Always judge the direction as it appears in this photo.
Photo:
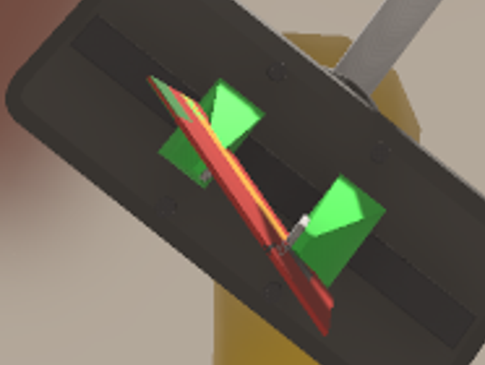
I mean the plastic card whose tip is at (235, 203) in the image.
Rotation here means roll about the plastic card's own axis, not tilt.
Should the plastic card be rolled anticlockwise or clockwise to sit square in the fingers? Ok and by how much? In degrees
Anticlockwise, 15°

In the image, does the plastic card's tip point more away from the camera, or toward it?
Toward
